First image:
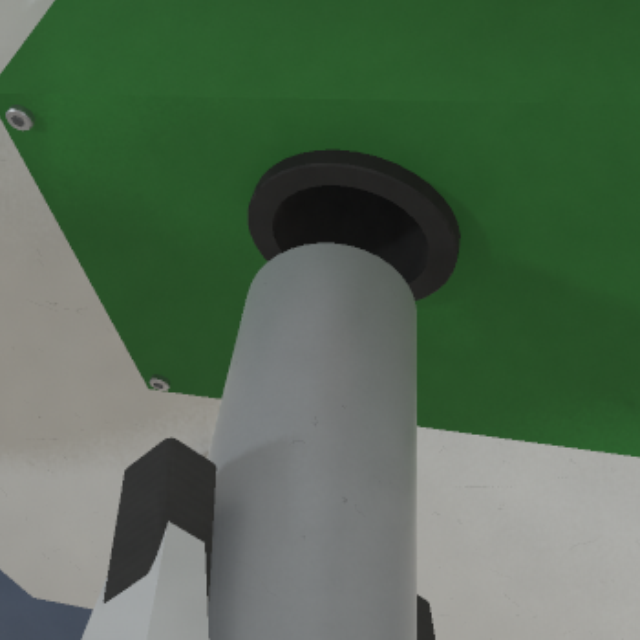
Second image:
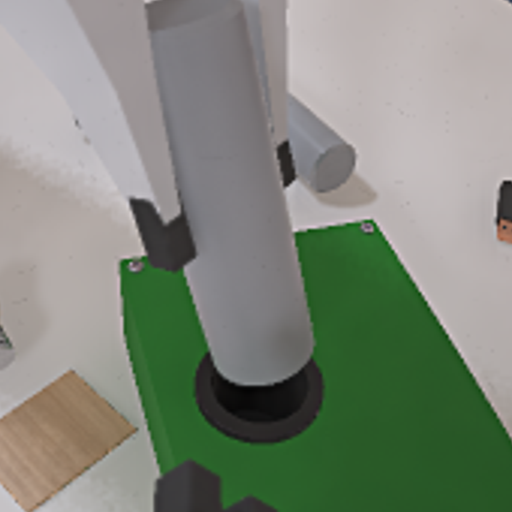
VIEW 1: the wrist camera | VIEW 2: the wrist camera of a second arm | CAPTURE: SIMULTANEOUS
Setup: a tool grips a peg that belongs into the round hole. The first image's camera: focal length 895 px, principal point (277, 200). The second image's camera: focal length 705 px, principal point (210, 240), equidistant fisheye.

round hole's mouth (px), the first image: (349, 242)
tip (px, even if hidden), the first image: (331, 305)
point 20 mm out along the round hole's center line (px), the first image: (324, 328)
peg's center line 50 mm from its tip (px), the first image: (301, 549)
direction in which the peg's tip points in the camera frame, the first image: [0.13, -0.54, 0.83]
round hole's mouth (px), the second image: (259, 382)
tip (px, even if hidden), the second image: (264, 352)
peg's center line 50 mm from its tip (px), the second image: (227, 212)
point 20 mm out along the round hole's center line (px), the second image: (266, 341)
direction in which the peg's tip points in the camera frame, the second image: [0.23, 0.79, 0.57]
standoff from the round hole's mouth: 15.0 mm
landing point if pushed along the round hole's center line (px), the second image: (259, 382)
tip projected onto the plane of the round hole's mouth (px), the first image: (349, 242)
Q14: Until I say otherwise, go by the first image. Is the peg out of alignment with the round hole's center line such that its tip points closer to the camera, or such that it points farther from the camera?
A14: farther
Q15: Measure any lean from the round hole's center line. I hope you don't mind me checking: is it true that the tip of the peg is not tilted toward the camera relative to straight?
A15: Yes
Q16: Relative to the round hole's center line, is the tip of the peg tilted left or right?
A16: left
